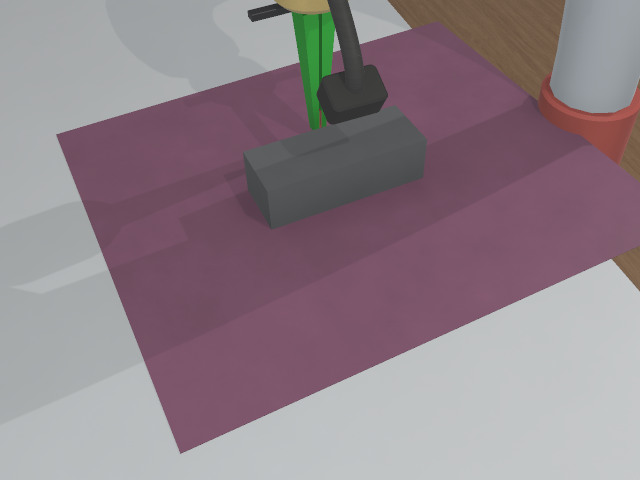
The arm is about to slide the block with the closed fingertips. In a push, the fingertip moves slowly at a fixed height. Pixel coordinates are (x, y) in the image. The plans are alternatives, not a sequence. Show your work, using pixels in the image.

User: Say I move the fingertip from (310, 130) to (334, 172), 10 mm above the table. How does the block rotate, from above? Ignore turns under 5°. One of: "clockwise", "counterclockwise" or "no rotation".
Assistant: Center of mass: (335, 165)
The line of the push goes through the center of mass.
That leaves almost no lever to turn it.
Answer: no rotation

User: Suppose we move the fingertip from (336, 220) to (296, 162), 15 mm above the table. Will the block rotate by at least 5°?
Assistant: Center of mass: (335, 165)
Looking along the push, its line passes 25 mm left of the center of mass.
Pushing on the left turns it clockwise.
Answer: Yes.

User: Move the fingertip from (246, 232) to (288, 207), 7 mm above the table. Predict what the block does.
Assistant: Center of mass: (335, 165)
Looking along the push, its line passes 1 mm right of the center of mass.
That leaves almost no lever to turn it.
Answer: It slides along with almost no turn.
